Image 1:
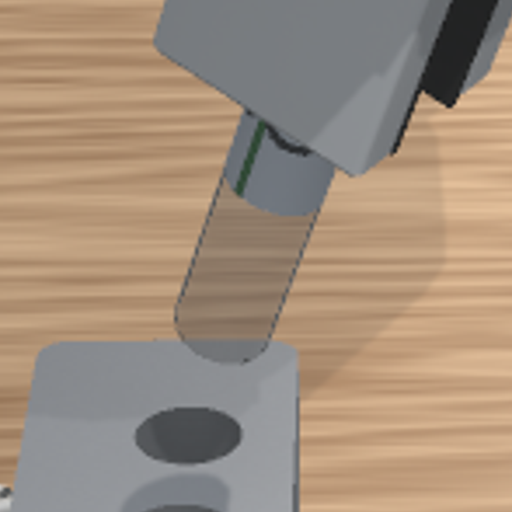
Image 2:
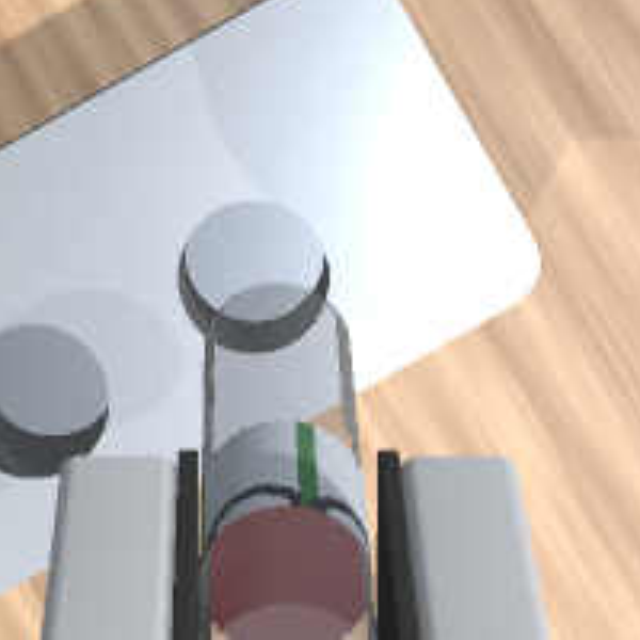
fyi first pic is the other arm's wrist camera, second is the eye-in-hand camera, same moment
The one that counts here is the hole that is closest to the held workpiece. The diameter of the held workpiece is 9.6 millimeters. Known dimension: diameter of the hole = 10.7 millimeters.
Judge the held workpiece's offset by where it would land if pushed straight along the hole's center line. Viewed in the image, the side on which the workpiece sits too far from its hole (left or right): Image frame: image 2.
Right
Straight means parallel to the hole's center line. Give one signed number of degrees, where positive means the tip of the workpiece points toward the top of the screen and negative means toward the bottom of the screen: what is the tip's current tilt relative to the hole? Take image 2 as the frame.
20
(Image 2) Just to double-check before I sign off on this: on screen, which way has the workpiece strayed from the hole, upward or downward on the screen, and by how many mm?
Downward, 2.9 mm
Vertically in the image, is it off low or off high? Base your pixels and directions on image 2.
Low
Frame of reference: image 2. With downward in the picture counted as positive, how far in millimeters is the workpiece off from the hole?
+2.9 mm
